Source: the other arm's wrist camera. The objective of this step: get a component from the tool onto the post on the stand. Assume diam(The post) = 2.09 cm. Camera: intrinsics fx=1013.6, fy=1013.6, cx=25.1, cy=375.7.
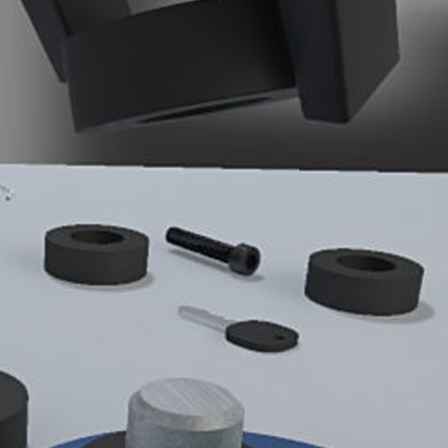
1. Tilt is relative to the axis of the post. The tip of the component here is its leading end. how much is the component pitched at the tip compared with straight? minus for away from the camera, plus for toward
+10°
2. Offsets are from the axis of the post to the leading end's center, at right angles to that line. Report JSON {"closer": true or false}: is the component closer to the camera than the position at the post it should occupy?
{"closer": true}
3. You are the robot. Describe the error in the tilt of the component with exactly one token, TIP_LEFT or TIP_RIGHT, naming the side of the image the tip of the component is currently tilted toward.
TIP_RIGHT
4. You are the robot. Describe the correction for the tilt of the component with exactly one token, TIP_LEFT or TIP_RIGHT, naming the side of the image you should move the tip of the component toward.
TIP_LEFT
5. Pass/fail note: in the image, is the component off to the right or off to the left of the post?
Off to the left
